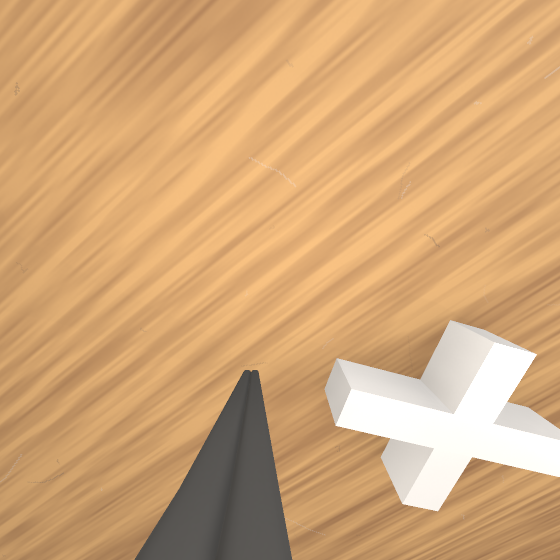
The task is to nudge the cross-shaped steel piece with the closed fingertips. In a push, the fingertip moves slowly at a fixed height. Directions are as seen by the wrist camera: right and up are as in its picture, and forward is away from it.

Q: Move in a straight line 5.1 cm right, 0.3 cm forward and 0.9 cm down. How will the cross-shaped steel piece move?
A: It slides along with almost no turn.

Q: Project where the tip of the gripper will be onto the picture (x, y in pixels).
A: [373, 400]

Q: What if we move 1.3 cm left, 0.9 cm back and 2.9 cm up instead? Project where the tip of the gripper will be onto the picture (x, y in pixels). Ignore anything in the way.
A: [211, 316]
